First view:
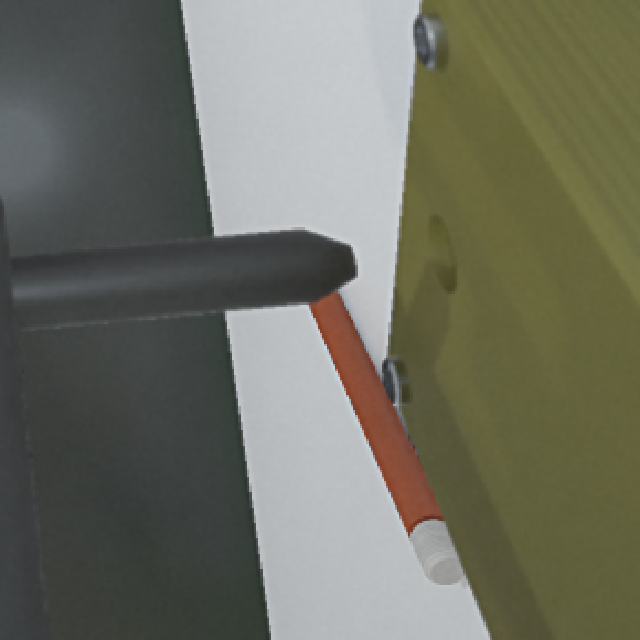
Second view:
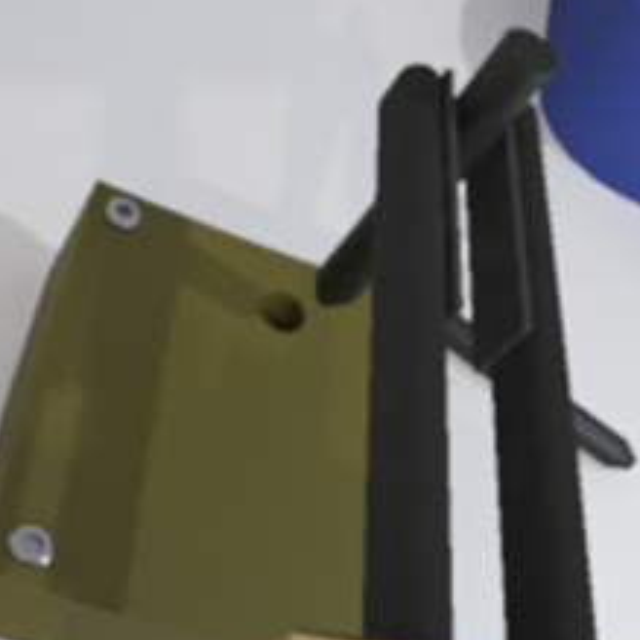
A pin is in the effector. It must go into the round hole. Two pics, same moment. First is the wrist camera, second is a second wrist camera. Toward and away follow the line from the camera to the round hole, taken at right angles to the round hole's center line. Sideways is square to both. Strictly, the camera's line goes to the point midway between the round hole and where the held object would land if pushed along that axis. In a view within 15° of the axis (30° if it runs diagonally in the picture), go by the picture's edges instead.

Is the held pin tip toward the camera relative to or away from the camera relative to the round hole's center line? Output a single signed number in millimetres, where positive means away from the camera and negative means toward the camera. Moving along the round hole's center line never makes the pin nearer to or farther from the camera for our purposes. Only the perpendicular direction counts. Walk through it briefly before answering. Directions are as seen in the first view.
The first view: leading end at (352, 261), round hole at (442, 253)
The second view: leading end at (325, 298), round hole at (282, 311)
Let g be the gap along the axis, d the offset away from the first view's camera, and s the offset downward in the first view
s ≈ 0.0 mm
In the first view it looks 8.9 mm out along the axis: 0.96 g + 0.29 d = 8.9
In the second view it looks 3.8 mm across the axis (right is positive): -0.96 d - 0.28 s = 3.8
Solving: g = 10.5 mm, d = -4.0 mm
Final answer: -4.0
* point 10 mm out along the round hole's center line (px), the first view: (348, 261)
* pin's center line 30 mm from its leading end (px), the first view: (67, 288)
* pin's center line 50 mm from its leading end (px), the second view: (493, 97)
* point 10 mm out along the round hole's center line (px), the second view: (308, 280)
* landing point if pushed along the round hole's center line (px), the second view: (297, 329)
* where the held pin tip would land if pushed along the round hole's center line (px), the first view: (454, 252)
